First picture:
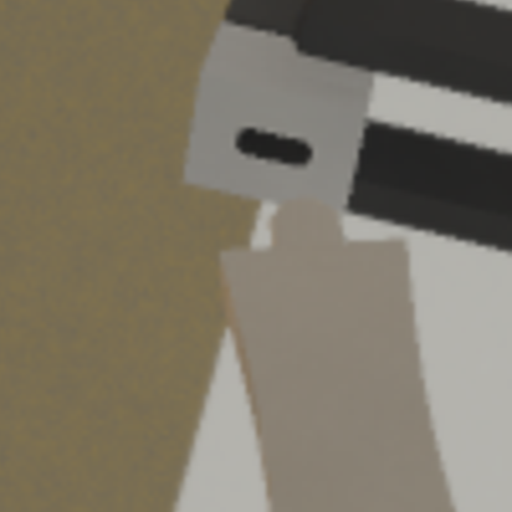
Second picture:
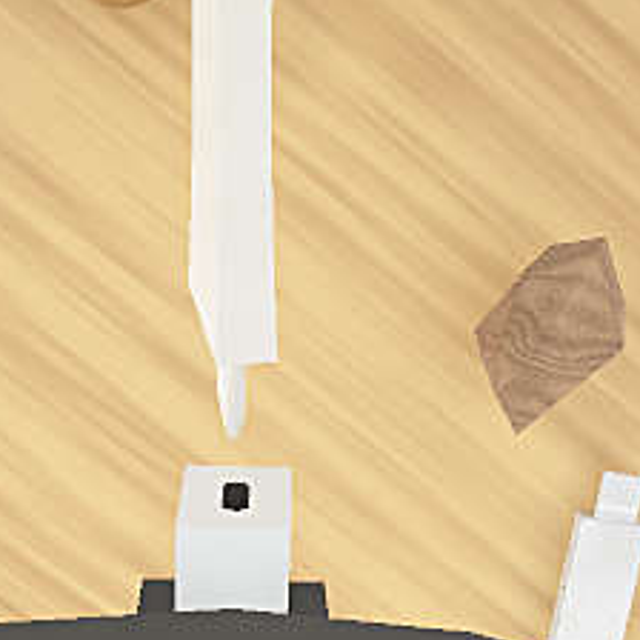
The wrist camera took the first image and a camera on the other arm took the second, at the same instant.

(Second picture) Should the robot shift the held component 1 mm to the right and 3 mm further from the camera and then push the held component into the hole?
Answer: Not yet. Swing the held component's back end 12° further from the camera, pivoting on its leading end. Turn it 13° clockwise, as seen from its back end. Then make that move, and guide it straight in.

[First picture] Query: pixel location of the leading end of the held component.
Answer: [301, 202]

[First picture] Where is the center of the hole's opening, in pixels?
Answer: [273, 147]

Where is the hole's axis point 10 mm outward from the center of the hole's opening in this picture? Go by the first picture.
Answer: [258, 202]

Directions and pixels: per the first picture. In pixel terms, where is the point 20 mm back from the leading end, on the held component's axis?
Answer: [328, 346]

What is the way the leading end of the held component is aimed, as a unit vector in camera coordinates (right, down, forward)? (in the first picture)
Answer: [-0.14, -0.61, 0.78]

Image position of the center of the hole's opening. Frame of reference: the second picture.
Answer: [235, 496]

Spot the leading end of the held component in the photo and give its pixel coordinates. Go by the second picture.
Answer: [231, 429]

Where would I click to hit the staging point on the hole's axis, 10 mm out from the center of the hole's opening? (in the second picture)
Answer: [237, 389]

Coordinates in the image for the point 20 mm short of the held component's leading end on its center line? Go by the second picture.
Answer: [230, 207]

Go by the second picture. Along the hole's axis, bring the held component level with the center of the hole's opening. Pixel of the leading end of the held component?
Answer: [229, 511]

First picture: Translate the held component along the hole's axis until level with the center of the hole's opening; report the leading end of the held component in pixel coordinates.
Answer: [311, 161]
